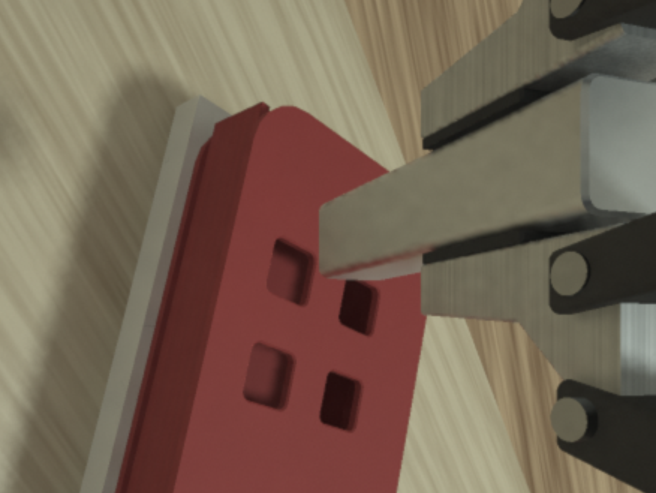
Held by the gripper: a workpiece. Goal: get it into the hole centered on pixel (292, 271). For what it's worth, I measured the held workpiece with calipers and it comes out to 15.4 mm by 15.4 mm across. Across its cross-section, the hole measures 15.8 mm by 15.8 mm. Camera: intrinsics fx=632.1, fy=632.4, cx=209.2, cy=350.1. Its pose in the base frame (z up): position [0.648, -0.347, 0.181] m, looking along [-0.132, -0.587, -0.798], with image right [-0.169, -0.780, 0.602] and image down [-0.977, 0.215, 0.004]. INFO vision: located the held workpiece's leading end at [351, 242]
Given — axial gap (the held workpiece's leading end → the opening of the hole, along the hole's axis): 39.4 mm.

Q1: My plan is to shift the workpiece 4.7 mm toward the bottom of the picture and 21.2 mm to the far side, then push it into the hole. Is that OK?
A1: Not yet. Swing the workpiece's rear end 4° toward the bottom of the picture and 20° to the far side, pivoting on its tip. Turn it 16° clockwise, as seen from its rear end. Then make that move, and push it straight in.

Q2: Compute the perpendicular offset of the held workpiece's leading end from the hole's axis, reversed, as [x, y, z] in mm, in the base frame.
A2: [-5.3, -21.0, 0.0]

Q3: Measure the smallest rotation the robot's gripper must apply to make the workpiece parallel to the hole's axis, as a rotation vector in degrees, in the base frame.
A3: [20, -5, 0]

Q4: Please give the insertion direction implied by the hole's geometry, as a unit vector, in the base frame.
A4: [0.00, 0.00, -1.00]

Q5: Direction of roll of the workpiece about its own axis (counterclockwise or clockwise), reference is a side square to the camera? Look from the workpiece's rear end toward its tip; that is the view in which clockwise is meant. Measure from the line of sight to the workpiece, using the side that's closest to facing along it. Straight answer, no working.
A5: Clockwise

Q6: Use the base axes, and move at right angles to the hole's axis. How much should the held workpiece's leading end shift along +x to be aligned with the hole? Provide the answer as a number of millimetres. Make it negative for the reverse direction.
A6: -5.3
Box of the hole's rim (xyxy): [266, 234, 316, 307]
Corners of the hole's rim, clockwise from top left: [277, 234], [316, 255], [306, 307], [266, 289]
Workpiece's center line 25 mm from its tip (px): [425, 218]
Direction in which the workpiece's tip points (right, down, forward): [-0.28, 0.00, 0.96]
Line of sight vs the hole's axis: 45°
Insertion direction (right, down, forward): [-0.60, 0.00, 0.80]
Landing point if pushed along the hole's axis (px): [231, 262]
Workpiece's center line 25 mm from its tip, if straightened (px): [463, 223]
